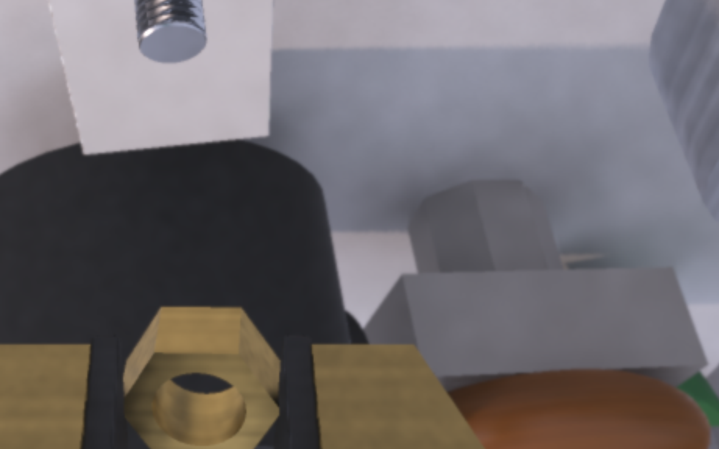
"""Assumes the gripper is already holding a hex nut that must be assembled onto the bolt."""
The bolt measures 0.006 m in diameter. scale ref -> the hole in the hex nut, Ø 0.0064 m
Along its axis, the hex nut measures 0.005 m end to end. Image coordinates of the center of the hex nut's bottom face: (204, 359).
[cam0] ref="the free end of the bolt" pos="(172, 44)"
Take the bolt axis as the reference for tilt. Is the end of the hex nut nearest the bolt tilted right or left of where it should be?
right

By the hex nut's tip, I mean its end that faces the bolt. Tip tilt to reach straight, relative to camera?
31° toward the camera.

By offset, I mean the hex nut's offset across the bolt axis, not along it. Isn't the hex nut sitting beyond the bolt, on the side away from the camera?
Yes

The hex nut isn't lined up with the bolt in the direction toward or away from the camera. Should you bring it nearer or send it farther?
Nearer
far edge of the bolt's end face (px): (174, 64)
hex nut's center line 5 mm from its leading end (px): (199, 408)
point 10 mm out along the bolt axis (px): (183, 147)
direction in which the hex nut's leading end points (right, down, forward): [0.07, -0.41, 0.91]
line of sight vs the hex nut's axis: 40 degrees
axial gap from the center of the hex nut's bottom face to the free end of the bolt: 0.0267 m
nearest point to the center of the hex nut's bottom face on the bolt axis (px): (204, 351)
